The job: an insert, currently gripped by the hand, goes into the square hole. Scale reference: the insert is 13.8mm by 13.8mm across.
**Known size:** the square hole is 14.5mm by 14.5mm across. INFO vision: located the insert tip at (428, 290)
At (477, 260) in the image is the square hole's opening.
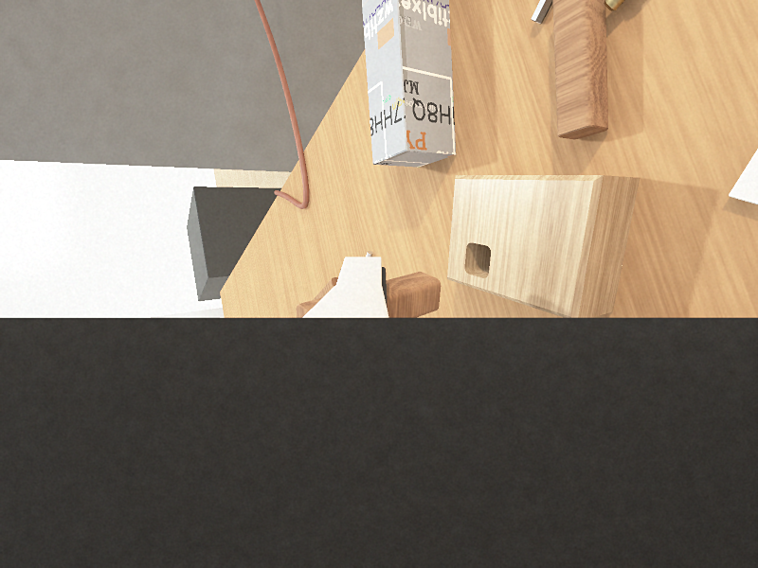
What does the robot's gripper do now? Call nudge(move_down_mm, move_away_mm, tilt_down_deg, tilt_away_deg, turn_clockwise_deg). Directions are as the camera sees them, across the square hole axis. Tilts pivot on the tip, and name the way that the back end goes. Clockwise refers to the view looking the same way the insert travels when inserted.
nudge(-9.9, 0.9, -6, 4, -6)

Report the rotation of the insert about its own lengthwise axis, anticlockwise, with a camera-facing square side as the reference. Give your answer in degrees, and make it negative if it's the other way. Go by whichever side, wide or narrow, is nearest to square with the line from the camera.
-31
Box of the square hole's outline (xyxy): [464, 241, 491, 279]
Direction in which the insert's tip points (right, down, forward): [0.79, -0.22, 0.57]
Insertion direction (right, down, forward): [0.84, -0.12, 0.52]
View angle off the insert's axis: 48 degrees
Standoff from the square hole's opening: 3.1 cm
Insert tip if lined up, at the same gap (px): (423, 266)
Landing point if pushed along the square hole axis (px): (481, 282)
